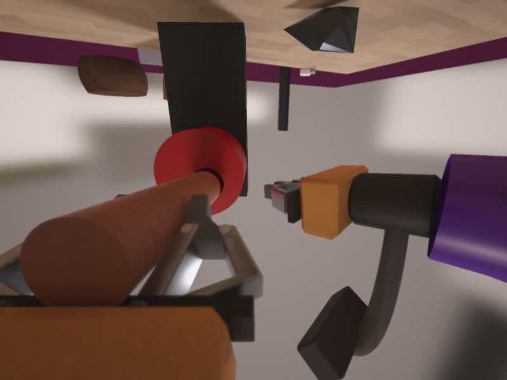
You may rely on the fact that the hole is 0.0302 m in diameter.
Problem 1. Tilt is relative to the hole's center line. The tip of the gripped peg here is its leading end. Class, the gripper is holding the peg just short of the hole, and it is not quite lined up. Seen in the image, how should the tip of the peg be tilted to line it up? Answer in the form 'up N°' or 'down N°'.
up 8.9°
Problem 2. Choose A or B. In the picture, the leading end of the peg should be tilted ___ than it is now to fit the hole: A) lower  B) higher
B
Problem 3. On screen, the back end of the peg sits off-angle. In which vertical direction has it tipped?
Up
